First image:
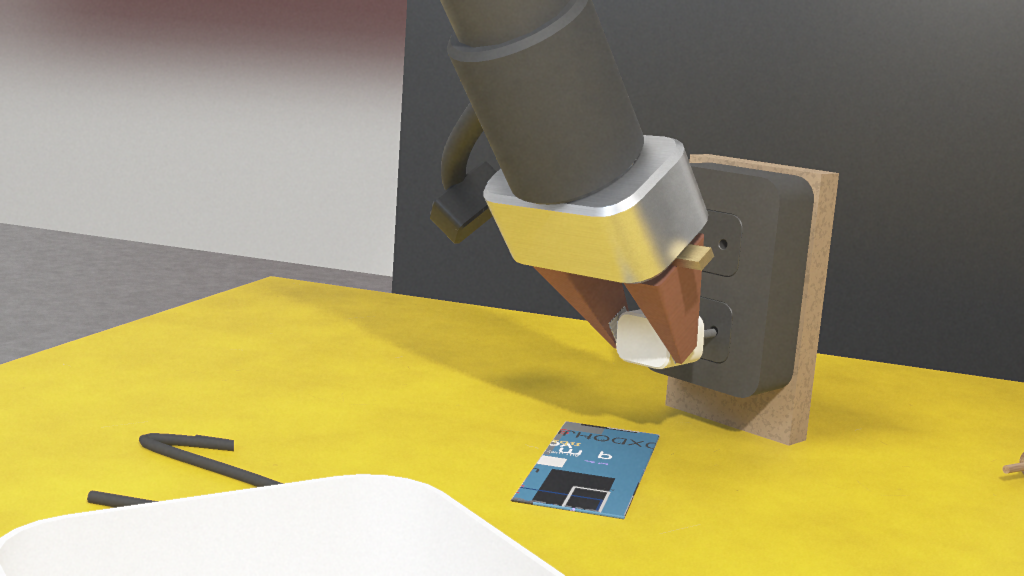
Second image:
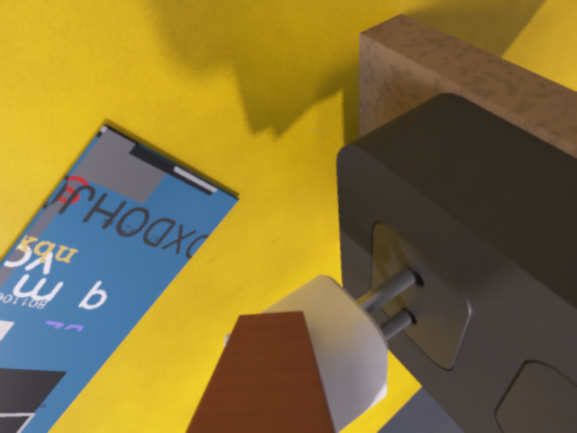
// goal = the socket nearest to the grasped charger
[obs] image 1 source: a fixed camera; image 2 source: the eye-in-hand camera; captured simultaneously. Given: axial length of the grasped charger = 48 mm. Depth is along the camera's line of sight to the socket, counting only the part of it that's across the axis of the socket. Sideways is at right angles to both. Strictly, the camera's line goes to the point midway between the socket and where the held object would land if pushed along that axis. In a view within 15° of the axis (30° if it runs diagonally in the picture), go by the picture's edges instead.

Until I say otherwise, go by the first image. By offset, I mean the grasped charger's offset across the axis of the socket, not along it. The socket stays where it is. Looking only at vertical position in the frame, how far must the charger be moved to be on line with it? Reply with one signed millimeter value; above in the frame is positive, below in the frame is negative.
+1.3 mm
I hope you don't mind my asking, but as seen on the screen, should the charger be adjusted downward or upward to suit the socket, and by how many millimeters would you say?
Upward, 1.3 mm
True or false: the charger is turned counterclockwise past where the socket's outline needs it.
True
